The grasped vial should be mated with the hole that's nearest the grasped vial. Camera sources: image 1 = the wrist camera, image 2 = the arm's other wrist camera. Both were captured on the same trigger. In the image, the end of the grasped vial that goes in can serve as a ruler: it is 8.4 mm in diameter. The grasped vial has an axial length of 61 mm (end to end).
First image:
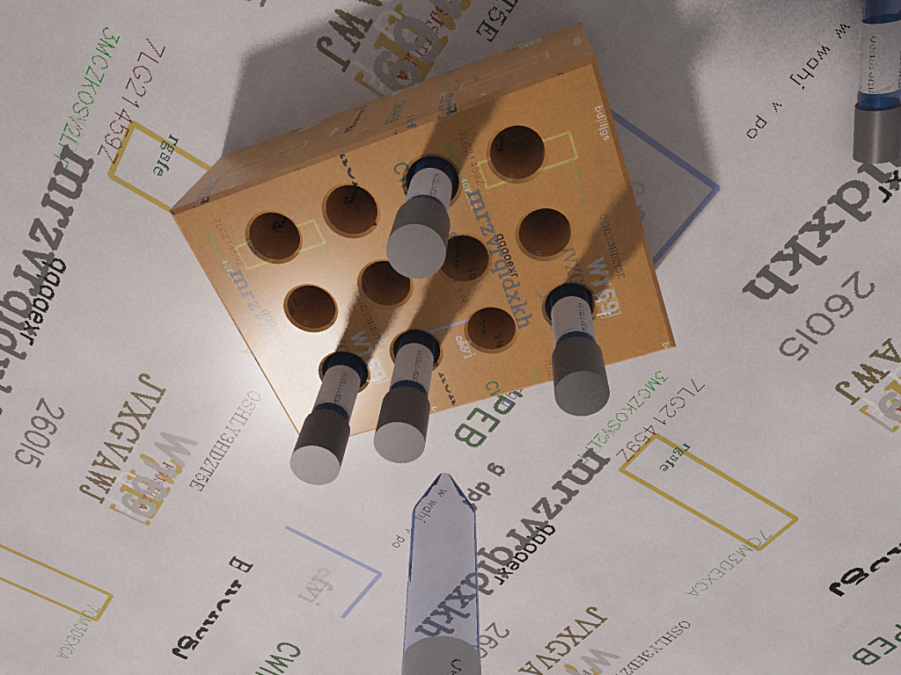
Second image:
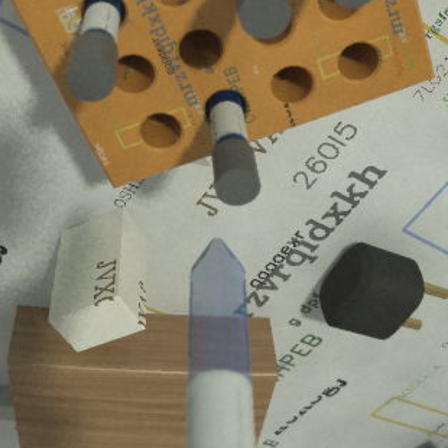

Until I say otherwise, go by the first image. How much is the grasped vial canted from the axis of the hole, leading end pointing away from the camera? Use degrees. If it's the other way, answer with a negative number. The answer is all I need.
0
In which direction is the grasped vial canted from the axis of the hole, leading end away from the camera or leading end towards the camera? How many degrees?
0 degrees
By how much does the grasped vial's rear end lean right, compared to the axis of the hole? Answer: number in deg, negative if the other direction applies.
3
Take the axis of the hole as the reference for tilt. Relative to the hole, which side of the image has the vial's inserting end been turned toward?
Left
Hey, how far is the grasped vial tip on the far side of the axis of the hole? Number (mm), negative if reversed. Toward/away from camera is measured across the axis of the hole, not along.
0.1
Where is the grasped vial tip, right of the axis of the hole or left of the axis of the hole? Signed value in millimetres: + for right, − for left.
0.8
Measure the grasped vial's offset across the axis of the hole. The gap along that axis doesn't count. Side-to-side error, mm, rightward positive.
0.8 mm
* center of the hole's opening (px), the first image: [463, 260]
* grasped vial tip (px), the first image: [444, 478]
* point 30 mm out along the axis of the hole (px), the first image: [455, 329]
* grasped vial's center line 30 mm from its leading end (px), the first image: [441, 662]
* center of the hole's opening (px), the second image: [200, 50]
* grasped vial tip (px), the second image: [217, 242]
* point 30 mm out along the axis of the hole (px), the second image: [207, 112]
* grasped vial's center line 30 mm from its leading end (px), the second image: [219, 390]
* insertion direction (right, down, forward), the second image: [-0.05, -0.52, 0.85]
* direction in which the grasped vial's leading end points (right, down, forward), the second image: [0.00, -0.52, 0.86]
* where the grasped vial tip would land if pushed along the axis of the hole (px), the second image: [197, 50]
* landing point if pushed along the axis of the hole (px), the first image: [467, 261]
